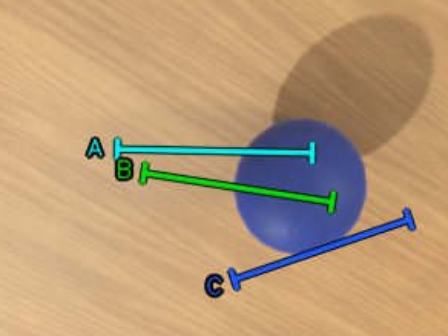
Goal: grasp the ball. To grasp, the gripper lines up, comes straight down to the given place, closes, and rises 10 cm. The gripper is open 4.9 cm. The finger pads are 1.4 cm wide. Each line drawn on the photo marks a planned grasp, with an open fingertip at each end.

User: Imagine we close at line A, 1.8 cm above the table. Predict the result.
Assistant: A finger hits the ball on the way in.
